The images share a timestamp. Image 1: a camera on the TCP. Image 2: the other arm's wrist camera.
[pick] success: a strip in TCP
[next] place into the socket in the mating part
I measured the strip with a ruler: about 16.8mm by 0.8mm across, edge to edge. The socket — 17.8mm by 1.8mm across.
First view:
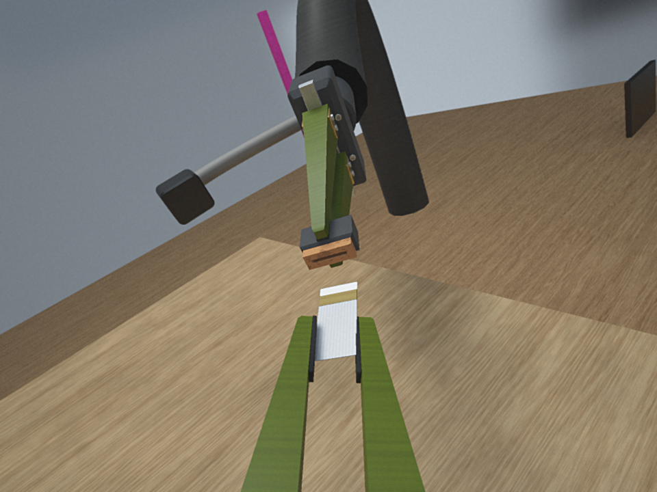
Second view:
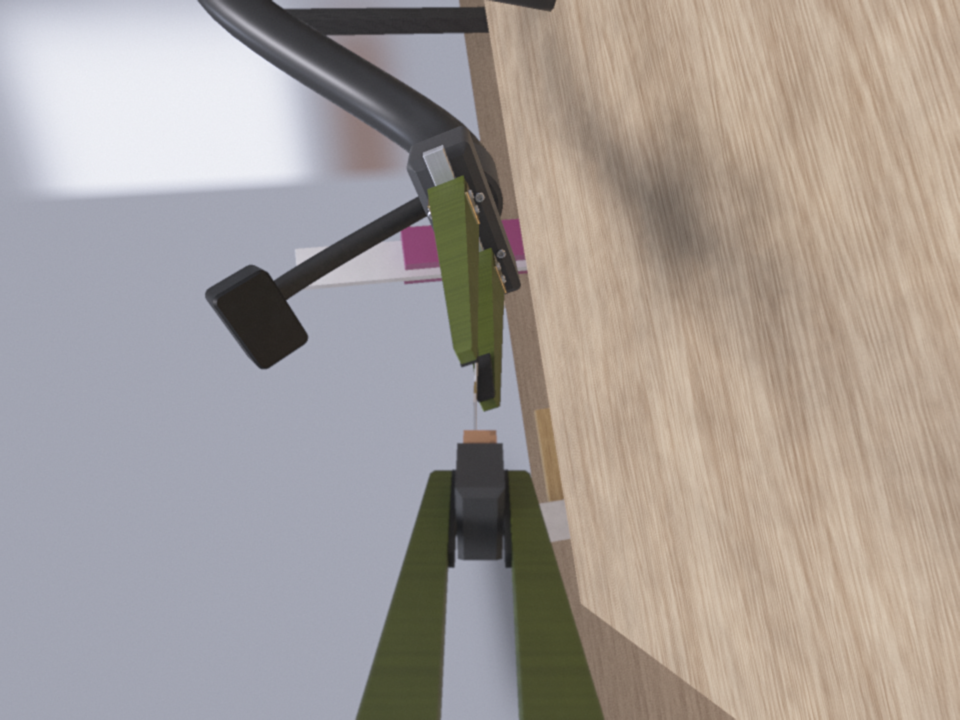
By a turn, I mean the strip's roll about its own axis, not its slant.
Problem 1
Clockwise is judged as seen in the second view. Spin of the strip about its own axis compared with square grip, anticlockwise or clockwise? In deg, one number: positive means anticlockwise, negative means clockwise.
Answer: -20
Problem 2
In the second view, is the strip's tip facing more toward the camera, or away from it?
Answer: toward
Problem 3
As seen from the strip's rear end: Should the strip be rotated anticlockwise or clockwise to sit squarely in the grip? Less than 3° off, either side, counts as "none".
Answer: clockwise
